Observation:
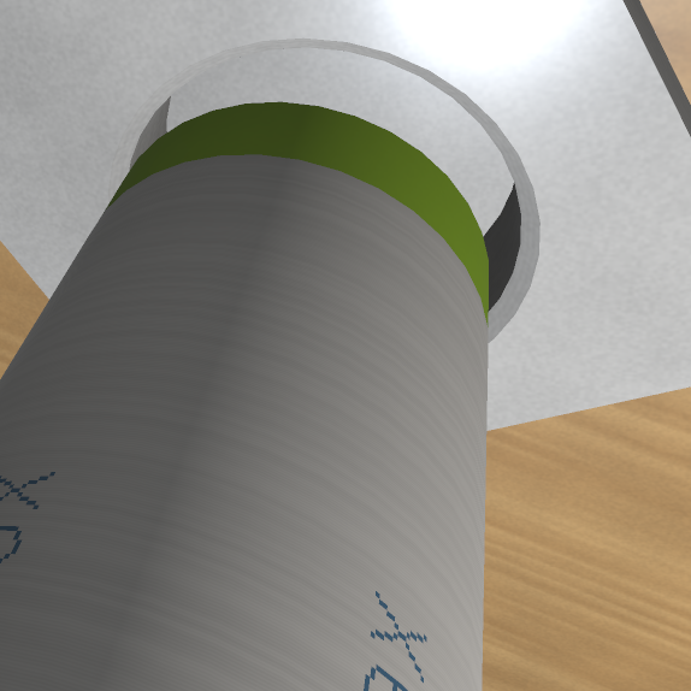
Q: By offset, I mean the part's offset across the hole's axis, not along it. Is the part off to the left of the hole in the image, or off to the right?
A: It's off to the left.

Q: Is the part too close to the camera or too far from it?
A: Too far
